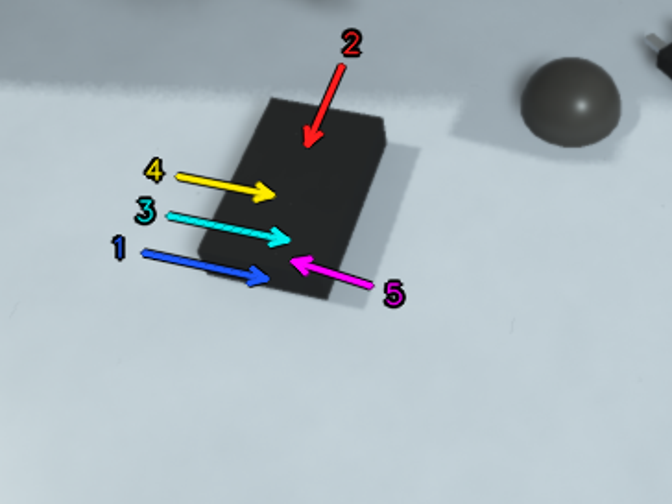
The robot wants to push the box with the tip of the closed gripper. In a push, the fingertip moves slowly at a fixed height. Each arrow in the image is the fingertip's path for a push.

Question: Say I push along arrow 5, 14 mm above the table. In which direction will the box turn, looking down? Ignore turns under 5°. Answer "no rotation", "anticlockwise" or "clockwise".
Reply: clockwise
